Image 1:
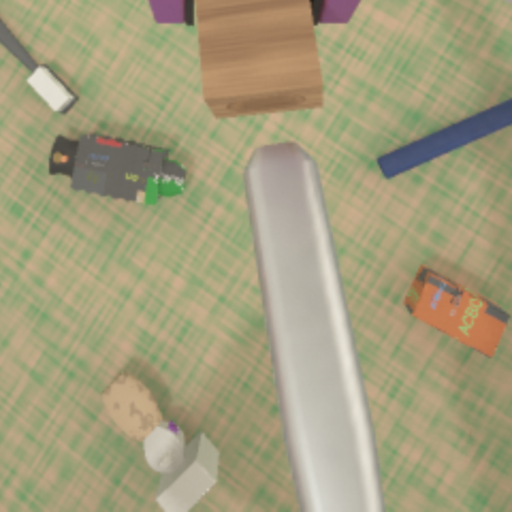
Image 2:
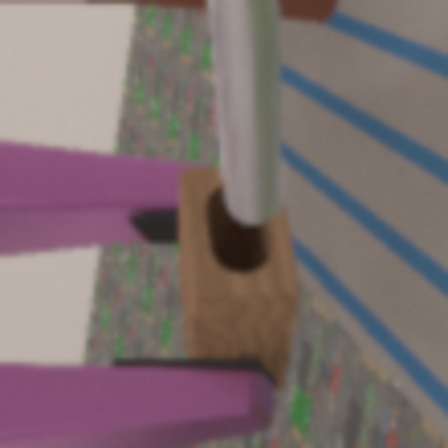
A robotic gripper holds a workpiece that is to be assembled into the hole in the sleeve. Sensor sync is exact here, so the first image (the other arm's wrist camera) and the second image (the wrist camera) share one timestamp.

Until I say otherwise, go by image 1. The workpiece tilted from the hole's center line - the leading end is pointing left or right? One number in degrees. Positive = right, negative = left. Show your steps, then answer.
Leading end at (275, 147)
30 mm back along its center line: (309, 333)
If it were straight, that would be at (298, 333)
The difference has a component of 10.8 px right
At about 6.33 px/mm, that's 10.8 / 6.33 = 1.7 mm
Its back end leans asin(1.7 / 30) = 3° that way, so its leading end points left
Final answer: -3
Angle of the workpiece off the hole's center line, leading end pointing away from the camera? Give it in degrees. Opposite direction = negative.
4
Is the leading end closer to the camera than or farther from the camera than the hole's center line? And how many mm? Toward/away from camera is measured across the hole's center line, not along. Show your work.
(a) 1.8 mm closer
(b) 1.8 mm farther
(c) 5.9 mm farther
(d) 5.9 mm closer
Image 1: leading end at (275, 147), hole at (265, 103)
Image 2: leading end at (252, 196), hole at (238, 227)
Let g be the gap along the axis, d the offset away from image 1's camera, and s the offset to the right in image 1
s ≈ 0.7 mm
In image 1 it looks 7.9 mm out along the axis: 0.97 g + 0.25 d = 7.9
In image 2 it looks 1.7 mm across the axis (right is positive): 0.99 d - 0.17 s = 1.7
Solving: g = 7.7 mm, d = 1.8 mm
Final answer: b
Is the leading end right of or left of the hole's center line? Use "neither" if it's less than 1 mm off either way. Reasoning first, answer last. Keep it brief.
Leading end at (275, 147), hole at (265, 103)
Gap along the axis ≈ 7.7 mm
Pushed straight in, it lands at (270, 105)
Its miss has a component of 4.0 px right
Scale that way ≈ 5.47 px/mm
Offset = 4.0 / 5.47 = 0.7 mm
Final answer: neither
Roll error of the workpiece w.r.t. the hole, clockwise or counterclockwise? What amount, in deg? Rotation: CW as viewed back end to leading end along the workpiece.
0°
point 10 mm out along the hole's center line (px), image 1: (272, 158)
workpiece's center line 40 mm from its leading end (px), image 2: (243, 21)
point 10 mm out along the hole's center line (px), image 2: (240, 194)
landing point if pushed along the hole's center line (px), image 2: (249, 222)
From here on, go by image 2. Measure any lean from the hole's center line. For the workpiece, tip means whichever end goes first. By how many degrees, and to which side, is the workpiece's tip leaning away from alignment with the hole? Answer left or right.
4 degrees, right
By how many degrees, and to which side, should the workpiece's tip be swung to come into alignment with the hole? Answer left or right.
4 degrees, left
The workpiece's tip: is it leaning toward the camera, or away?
toward
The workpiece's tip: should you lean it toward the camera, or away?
away
